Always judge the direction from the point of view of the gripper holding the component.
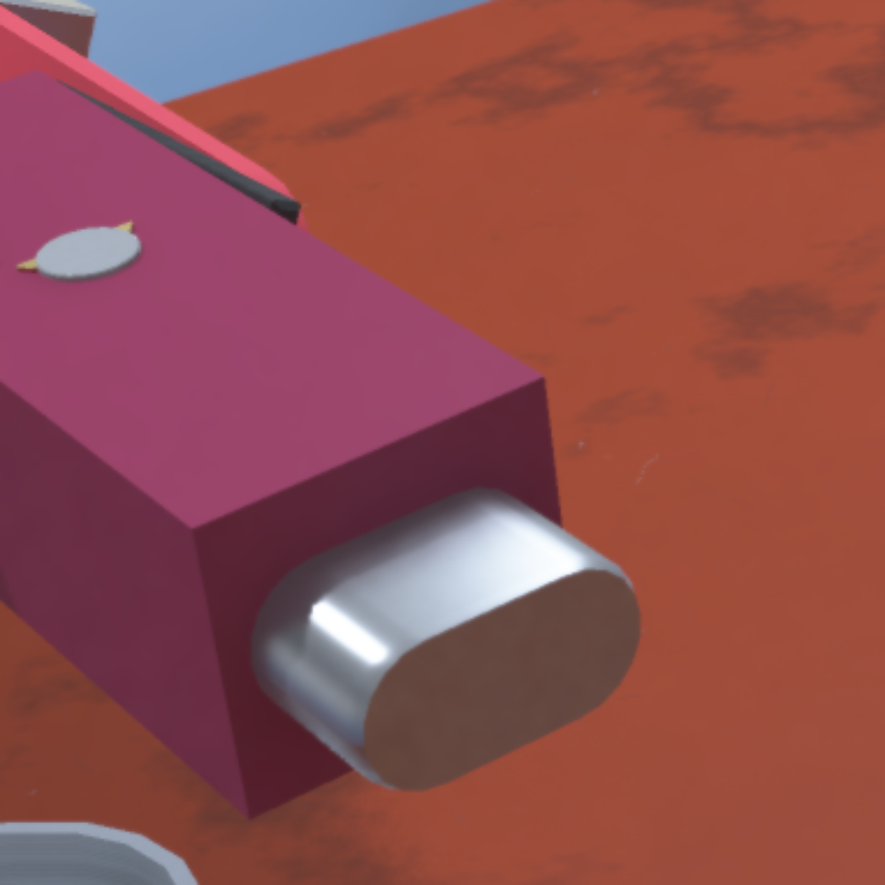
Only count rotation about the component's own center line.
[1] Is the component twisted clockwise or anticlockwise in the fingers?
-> clockwise

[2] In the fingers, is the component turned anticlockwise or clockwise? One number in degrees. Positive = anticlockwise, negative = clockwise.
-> -26
